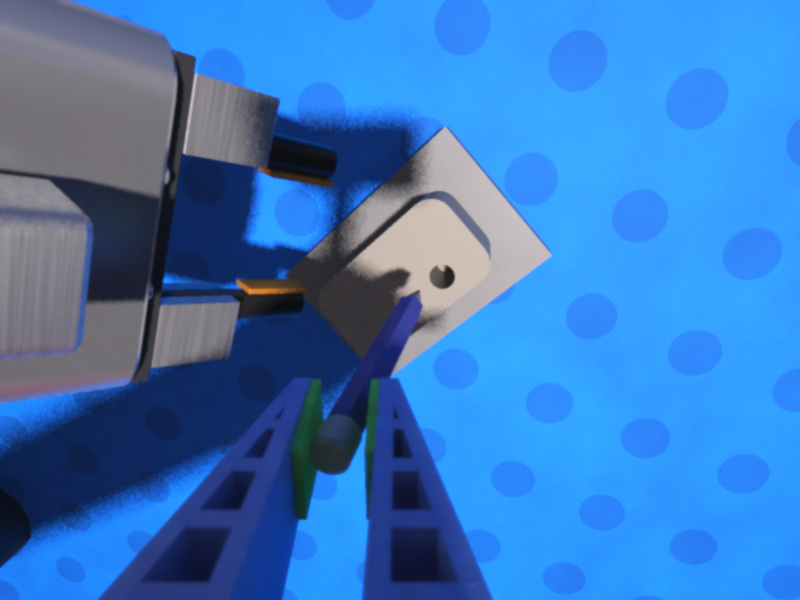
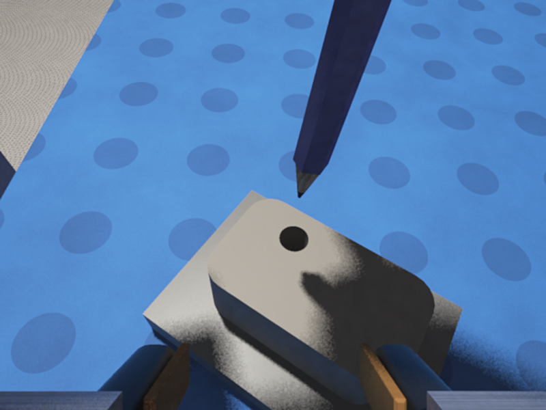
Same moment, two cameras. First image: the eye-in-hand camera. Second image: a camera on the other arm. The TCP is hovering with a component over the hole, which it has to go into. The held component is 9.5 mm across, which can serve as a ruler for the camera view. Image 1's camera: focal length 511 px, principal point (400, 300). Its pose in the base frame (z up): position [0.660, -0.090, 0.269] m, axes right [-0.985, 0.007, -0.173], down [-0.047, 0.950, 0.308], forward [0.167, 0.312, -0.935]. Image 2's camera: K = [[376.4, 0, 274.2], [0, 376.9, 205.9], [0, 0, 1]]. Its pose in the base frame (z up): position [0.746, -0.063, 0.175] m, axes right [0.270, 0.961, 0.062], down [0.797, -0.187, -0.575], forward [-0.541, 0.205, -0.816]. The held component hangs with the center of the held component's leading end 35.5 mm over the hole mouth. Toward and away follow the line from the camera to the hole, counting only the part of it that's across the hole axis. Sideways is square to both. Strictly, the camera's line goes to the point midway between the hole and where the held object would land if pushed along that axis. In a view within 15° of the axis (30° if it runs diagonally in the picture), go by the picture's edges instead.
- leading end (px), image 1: (418, 291)
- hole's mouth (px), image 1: (442, 276)
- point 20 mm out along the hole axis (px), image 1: (437, 289)
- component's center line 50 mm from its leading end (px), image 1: (386, 350)
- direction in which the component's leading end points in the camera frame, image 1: [0.22, -0.36, 0.91]
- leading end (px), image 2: (299, 196)
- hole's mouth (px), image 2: (293, 238)
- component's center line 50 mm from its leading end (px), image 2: (347, 46)
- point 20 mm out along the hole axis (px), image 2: (300, 209)
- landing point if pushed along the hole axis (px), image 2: (288, 253)
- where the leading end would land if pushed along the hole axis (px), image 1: (429, 267)
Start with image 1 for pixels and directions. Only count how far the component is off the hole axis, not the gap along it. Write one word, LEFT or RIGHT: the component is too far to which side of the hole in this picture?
LEFT
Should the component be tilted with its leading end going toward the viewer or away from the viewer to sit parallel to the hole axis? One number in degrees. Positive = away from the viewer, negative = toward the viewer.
4
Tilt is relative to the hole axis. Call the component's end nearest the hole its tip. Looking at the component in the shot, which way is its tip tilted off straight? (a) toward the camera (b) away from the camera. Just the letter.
a
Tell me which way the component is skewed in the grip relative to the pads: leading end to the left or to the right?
right
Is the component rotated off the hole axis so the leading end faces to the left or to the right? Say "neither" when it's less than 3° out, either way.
neither
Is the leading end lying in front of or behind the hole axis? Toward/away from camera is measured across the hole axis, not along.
in front
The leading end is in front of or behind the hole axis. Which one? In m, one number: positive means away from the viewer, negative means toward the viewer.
-0.0017
